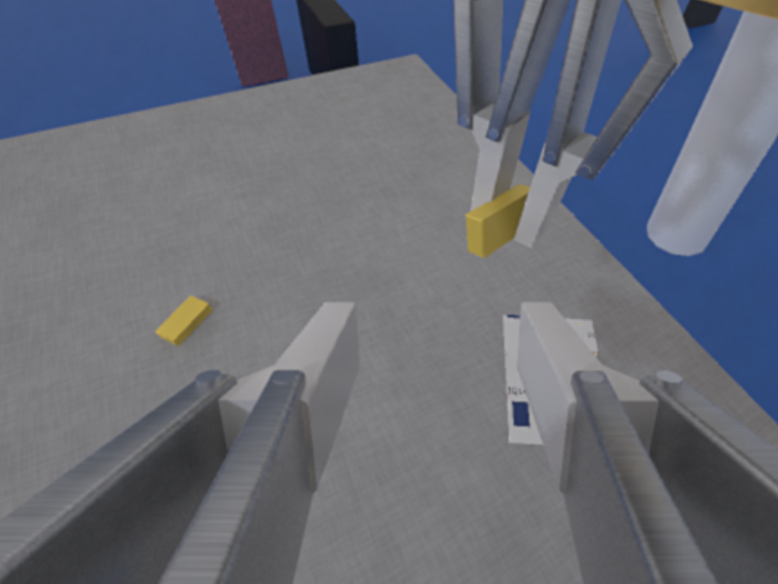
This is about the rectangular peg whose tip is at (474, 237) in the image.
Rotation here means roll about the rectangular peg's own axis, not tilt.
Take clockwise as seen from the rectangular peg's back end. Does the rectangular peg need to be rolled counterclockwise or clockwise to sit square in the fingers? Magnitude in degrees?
counterclockwise, 16 degrees
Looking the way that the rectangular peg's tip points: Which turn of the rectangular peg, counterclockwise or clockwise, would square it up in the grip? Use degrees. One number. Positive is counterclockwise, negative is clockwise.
16
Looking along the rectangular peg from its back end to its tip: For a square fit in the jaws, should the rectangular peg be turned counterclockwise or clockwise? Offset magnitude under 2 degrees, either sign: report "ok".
counterclockwise
